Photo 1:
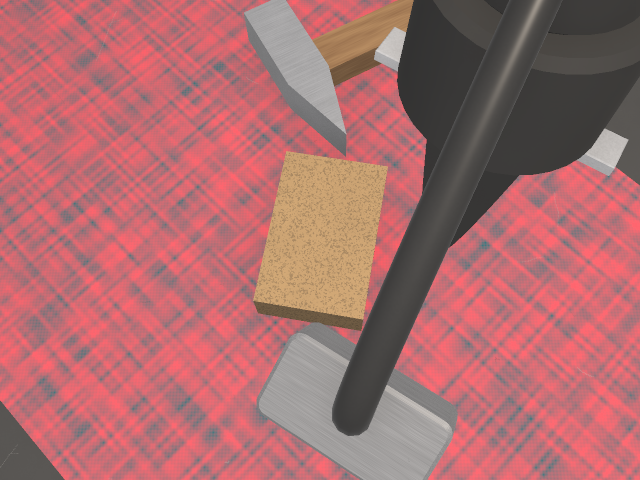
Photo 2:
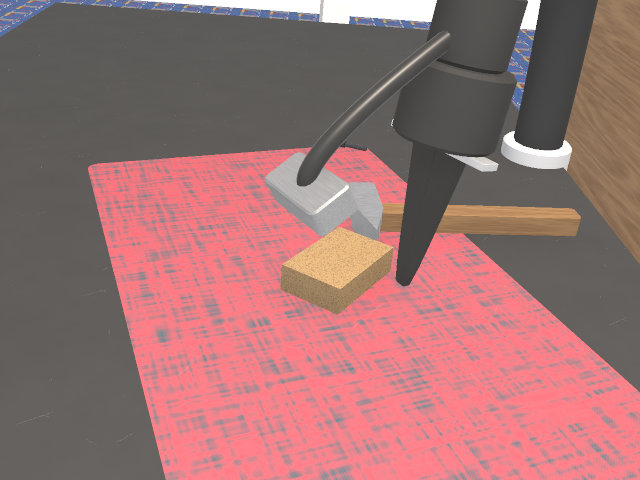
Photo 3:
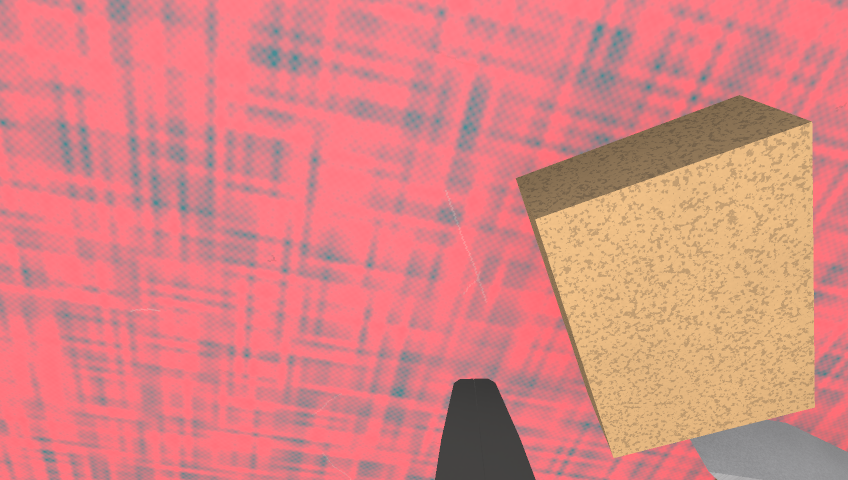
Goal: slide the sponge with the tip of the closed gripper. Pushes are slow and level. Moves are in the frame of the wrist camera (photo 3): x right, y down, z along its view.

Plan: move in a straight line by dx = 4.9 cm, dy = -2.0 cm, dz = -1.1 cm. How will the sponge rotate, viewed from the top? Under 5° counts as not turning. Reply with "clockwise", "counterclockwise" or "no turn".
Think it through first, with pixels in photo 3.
The push goes from [473, 382] to [651, 322].
In photo 3, it goes mostly right.
The center of mass is at [669, 296]. Projected to the push's height, it's at [681, 311].
The push's line passes through the center of mass.
Pushing right, through the center of mass, slides it with almost no turn.
Answer: no turn
